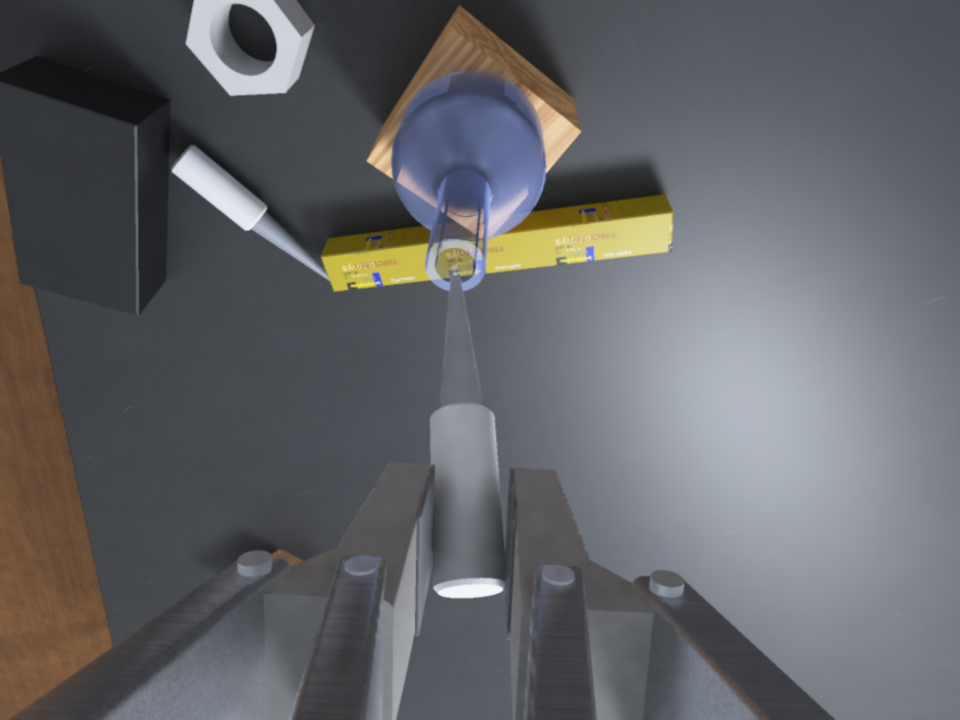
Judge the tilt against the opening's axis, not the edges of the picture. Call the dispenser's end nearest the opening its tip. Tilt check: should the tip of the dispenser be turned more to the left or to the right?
right
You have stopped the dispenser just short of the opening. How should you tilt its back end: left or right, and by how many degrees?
Left, 8°
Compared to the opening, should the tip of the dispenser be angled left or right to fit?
Right.
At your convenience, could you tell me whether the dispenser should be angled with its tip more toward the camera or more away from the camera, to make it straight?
Away
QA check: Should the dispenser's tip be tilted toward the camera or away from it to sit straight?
The tip should be tilted 19° away from the camera.
